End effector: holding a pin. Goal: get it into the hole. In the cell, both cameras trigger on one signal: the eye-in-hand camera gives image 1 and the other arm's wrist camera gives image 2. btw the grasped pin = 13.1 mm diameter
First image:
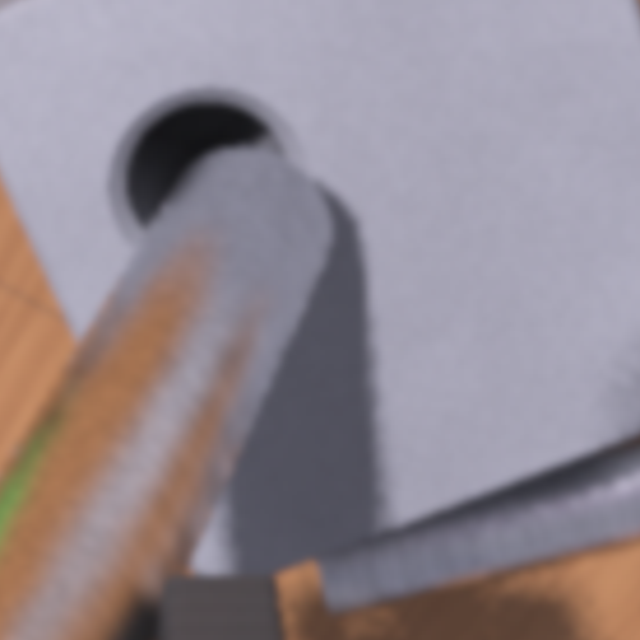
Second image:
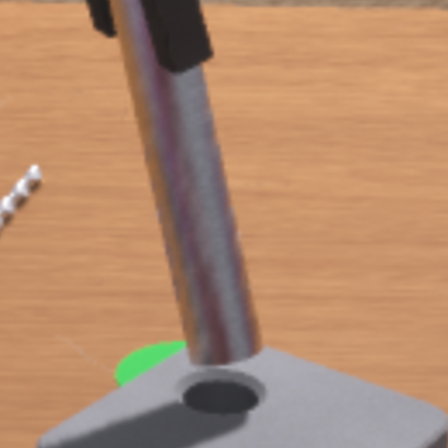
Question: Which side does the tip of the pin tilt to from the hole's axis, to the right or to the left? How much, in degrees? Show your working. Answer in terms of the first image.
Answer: Tip at [249, 226]
50 mm back along its center line: [69, 565]
If it were straight, that would be at [331, 519]
The difference has a component of 267.6 px to the left
At about 17.0 px/mm, that's 267.6 / 17.0 = 15.7 mm
Its tail end leans asin(15.7 / 50) = 18° that way, so its tip points to the right
Answer: 18 degrees right
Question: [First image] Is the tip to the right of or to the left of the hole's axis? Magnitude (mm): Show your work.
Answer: Tip at [249, 226], hole at [207, 185]
Gap along the axis ≈ 8.5 mm
Pushed straight in, it lands at [239, 190]
Its miss has a component of 28.7 px to the right
Scale that way ≈ 12.29 px/mm
Offset = 28.7 / 12.29 = 2.3 mm
Answer: 2.3 mm right
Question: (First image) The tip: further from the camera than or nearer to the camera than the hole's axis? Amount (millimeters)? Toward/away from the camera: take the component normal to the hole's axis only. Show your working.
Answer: The first image: tip at [249, 226], hole at [207, 185]
The second image: tip at [226, 354], hole at [220, 391]
Let g be the gap along the axis, d the offset away from the first image's camera, and s the offset to the right in the first image
s ≈ 2.3 mm
In the first image it looks 3.9 mm out along the axis: 0.33 g + 0.94 d - 0.02 s = 3.9
In the second image it looks 6.3 mm out along the axis: 0.88 g - 0.36 d - 0.32 s = 6.3
Solving: g = 8.5 mm, d = 1.2 mm
Answer: 1.2 mm further
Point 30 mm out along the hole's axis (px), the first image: [241, 324]
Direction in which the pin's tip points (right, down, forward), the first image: [0.30, -0.45, 0.84]
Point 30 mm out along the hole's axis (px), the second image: [224, 235]
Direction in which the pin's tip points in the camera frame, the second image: [0.22, 0.97, 0.10]
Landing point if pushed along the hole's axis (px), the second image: [225, 398]
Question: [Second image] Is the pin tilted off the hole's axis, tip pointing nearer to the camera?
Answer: Yes
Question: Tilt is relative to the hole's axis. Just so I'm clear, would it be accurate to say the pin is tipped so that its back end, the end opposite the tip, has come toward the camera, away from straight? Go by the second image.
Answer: No
